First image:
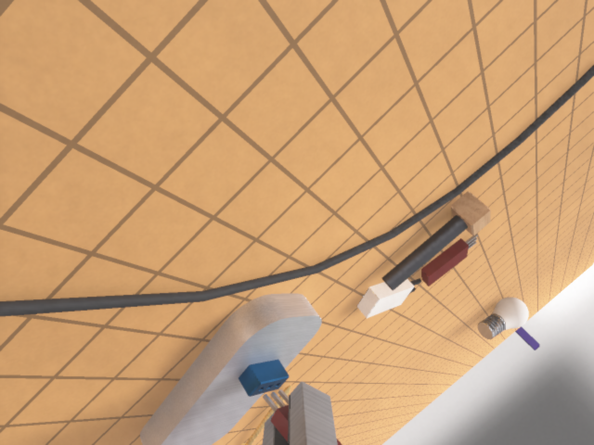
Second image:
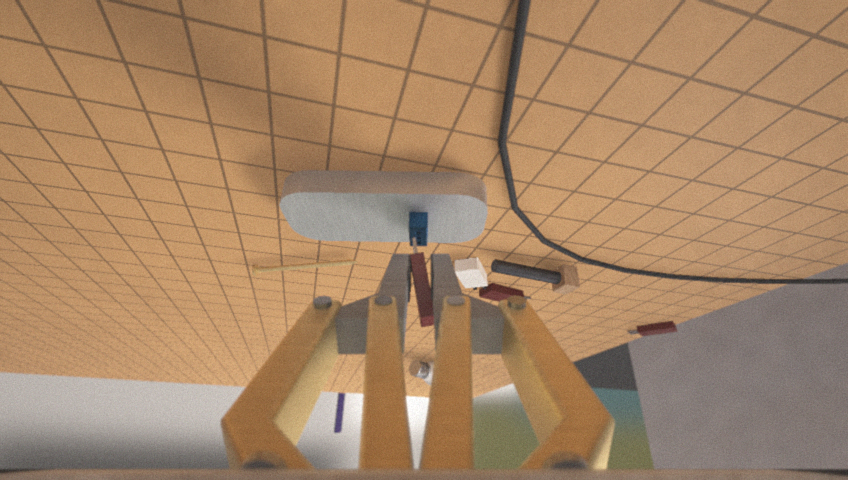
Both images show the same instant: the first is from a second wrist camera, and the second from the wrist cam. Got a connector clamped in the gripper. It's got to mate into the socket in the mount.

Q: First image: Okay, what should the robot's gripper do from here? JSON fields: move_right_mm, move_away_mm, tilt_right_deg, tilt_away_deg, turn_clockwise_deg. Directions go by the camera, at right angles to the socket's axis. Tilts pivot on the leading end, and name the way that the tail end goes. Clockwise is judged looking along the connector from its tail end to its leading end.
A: {"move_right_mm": 0.4, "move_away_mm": -1.7, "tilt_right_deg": -9, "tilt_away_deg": 6, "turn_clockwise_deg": 0}
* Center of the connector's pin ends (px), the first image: [272, 393]
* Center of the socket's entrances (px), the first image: [270, 386]
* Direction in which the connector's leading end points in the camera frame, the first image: [-0.65, -0.51, 0.56]
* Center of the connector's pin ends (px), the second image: [414, 243]
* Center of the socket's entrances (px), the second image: [418, 238]
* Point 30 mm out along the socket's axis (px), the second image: [415, 322]
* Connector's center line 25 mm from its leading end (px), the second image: [426, 311]
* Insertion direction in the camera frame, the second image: [0.02, -0.88, 0.47]
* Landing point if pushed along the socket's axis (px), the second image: [414, 239]
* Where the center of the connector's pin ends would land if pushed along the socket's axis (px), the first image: [269, 389]

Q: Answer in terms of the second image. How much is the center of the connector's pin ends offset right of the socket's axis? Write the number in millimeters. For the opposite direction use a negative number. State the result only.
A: -1
